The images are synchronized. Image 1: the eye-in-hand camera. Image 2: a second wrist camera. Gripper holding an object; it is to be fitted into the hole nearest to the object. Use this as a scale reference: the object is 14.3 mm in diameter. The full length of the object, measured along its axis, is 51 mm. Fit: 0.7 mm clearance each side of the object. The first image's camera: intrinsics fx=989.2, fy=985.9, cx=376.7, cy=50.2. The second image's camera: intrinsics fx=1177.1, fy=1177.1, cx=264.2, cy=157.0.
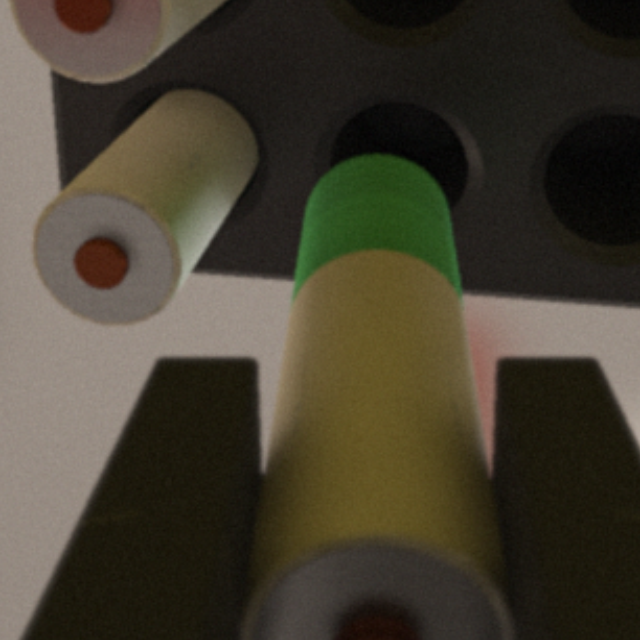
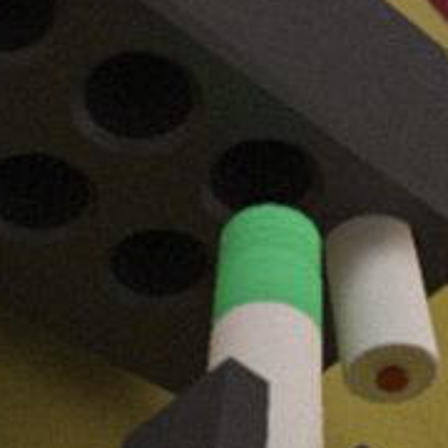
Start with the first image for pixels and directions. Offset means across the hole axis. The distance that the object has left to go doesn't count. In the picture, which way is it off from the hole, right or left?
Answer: left
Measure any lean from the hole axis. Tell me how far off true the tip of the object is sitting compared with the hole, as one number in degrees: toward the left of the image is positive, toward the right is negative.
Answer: 7.2°
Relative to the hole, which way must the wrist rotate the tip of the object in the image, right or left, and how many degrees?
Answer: Right, 7.2 degrees
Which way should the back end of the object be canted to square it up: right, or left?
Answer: It should be canted left.
